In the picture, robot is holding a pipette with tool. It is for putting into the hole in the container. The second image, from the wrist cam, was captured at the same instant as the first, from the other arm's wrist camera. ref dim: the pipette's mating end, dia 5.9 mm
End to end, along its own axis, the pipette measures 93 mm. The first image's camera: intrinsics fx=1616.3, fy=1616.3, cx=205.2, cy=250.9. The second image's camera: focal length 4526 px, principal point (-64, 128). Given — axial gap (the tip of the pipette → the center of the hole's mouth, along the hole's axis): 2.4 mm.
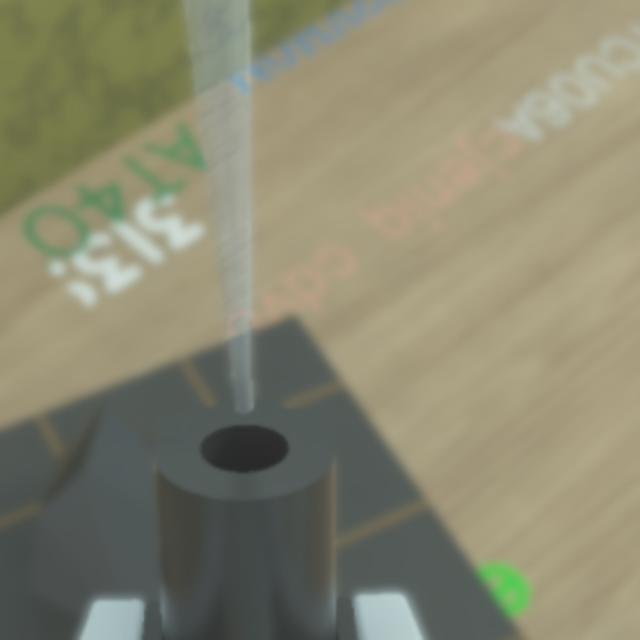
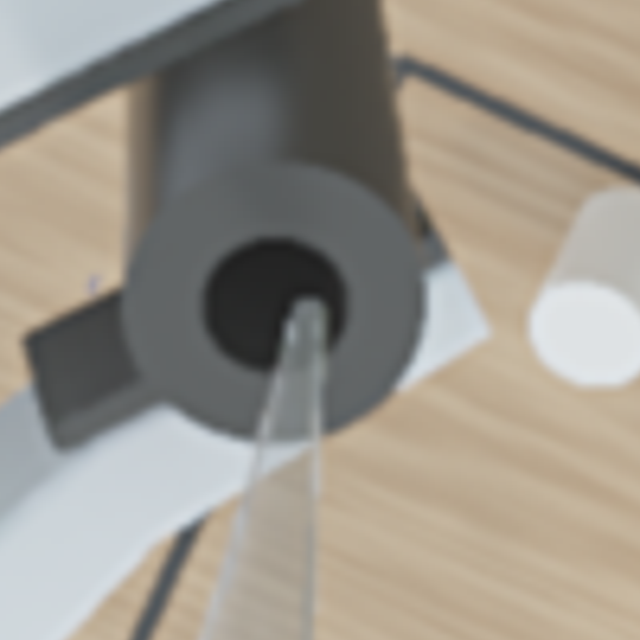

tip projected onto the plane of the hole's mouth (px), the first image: (244, 436)

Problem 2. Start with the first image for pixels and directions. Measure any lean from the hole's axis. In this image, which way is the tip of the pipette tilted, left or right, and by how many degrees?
Right, 2 degrees
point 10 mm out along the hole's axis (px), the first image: (240, 323)
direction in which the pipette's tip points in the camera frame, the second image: [0.14, -0.35, 0.93]
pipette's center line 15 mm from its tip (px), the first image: (231, 224)

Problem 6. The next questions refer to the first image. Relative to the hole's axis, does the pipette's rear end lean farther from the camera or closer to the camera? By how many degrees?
5° closer

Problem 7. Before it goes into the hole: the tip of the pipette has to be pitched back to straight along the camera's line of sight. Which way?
Toward the lens
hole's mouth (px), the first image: (244, 448)

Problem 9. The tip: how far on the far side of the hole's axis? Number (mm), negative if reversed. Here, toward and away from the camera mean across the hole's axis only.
1.5
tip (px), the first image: (243, 408)
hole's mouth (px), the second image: (275, 305)
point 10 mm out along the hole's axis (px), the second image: (281, 399)
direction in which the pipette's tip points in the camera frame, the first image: [0.07, 0.86, 0.50]
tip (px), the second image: (309, 313)
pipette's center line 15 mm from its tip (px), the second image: (286, 462)
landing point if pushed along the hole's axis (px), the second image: (307, 292)

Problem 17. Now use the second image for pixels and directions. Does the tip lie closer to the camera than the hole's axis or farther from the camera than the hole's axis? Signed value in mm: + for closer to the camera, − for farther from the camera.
0.5

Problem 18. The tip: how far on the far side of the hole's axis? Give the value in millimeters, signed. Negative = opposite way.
-0.5

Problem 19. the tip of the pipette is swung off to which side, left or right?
right

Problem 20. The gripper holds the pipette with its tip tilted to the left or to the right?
The tip is tilted to the right.
